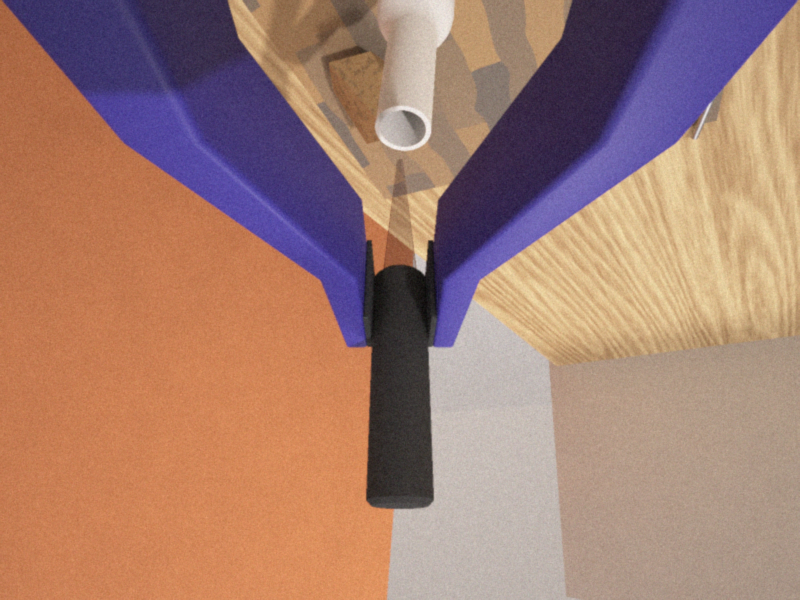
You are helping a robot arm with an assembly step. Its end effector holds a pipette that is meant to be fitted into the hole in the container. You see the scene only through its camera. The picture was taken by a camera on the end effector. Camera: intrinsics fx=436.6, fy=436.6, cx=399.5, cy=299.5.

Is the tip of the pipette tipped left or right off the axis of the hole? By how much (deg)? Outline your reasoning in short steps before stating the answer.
Tip at [400, 161]
50 mm back along its center line: [400, 302]
If it were straight, that would be at [384, 309]
The difference has a component of 14.6 px right
At about 4.0 px/mm, that's 14.6 / 4.0 = 3.6 mm
Its back end leans asin(3.6 / 50) = 4° that way, so its tip points left
=> left, 4°

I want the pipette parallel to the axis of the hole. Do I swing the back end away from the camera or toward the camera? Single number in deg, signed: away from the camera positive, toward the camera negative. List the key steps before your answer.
If it were straight, the pipette would be seen about 46° from end-on
It's seen about 41° from end-on
Its back end leans 46 - 41 = 5° toward the camera, so its tip points away from the camera
=> 5

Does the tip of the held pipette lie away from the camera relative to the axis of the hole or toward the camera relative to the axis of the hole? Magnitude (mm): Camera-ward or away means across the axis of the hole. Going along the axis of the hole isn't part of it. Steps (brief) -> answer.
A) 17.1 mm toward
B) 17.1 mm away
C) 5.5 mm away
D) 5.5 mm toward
Tip at [400, 161], hole at [403, 129]
Gap along the axis ≈ 7.5 mm
Pushed straight in, it lands at [401, 143]
Its miss has a component of 14.0 px away from the camera
Scale that way ≈ 2.53 px/mm
Offset = 14.0 / 2.53 = 5.5 mm
=> C

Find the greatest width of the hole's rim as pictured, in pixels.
46 px

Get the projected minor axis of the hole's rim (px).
36 px

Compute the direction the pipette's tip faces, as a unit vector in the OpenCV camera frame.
[0.00, -0.86, 0.51]
